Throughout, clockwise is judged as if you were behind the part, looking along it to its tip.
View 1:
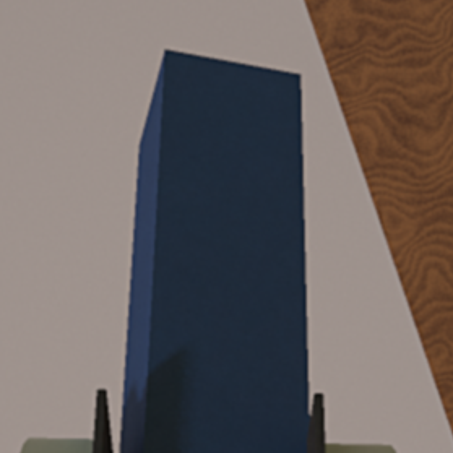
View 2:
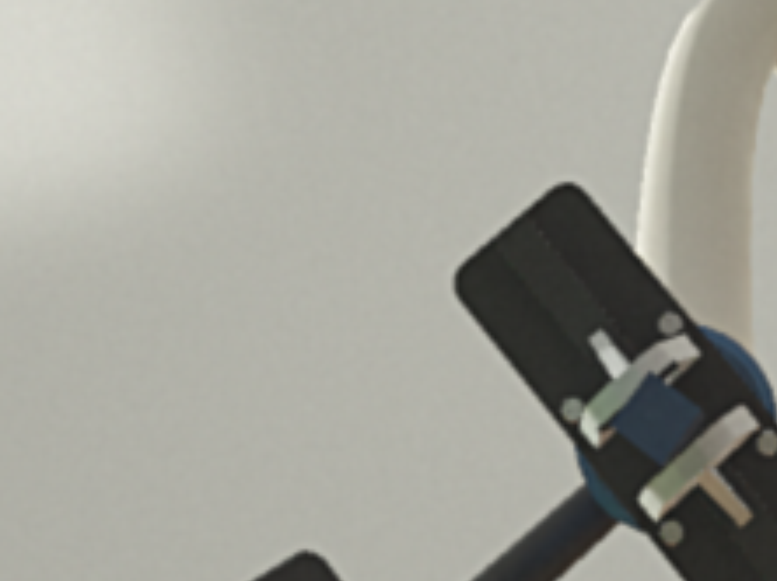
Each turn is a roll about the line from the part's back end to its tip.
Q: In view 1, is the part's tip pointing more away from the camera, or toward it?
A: Away
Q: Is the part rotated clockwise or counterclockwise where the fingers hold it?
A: Clockwise
